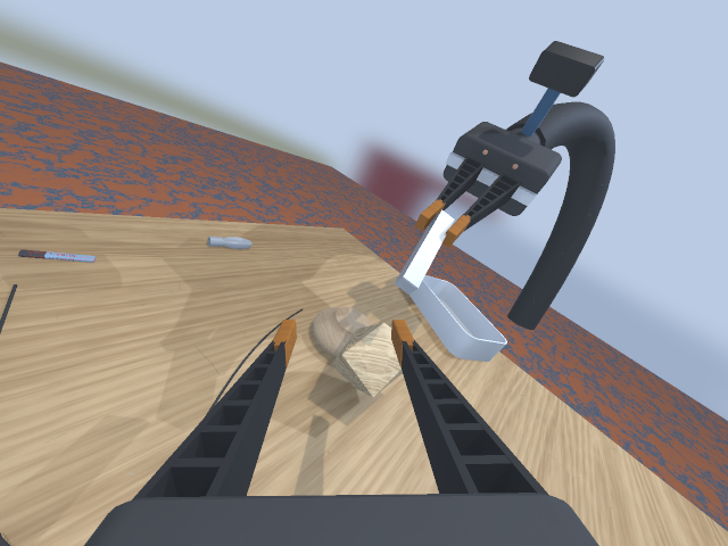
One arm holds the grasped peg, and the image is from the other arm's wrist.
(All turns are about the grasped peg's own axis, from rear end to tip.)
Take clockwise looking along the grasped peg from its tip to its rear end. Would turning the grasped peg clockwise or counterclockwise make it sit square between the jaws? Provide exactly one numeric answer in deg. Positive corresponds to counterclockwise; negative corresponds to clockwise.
18
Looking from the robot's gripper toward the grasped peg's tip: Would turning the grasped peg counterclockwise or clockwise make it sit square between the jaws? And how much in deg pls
clockwise, 18°
